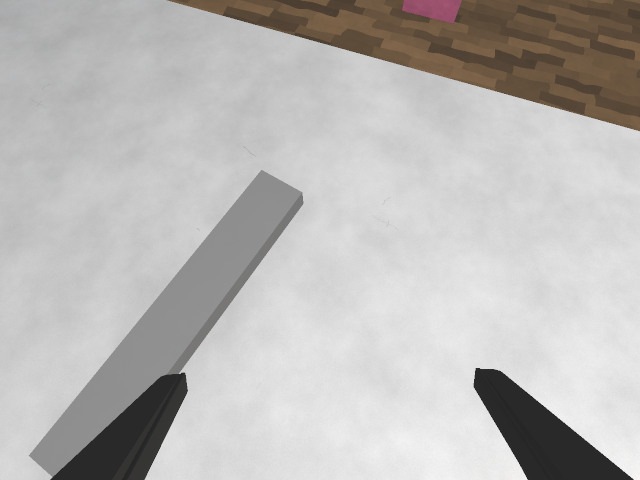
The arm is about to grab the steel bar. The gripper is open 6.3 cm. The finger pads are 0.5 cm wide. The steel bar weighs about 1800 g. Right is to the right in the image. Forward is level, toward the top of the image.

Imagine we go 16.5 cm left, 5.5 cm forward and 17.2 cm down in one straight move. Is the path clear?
Yes
